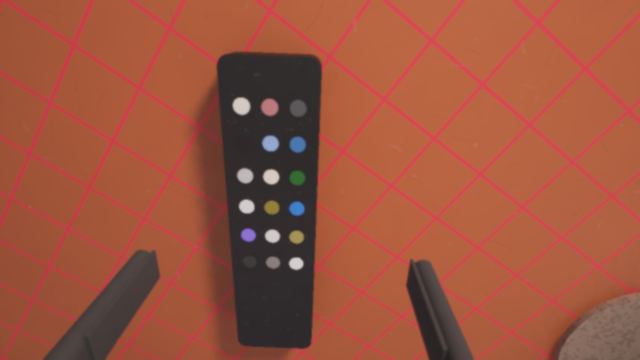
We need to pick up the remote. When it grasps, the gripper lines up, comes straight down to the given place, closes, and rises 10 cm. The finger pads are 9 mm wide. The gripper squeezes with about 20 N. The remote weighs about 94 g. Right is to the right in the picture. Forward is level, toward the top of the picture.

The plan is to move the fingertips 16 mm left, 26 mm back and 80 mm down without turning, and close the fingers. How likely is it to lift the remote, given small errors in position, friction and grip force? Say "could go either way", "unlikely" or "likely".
likely

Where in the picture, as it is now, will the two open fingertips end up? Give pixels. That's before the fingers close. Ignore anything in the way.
[205, 209] and [339, 214]

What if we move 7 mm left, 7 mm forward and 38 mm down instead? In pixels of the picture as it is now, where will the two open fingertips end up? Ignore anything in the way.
[180, 184] and [368, 190]

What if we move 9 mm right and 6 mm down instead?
[197, 250] and [433, 259]

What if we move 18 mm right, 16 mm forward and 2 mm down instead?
[217, 209] and [480, 218]
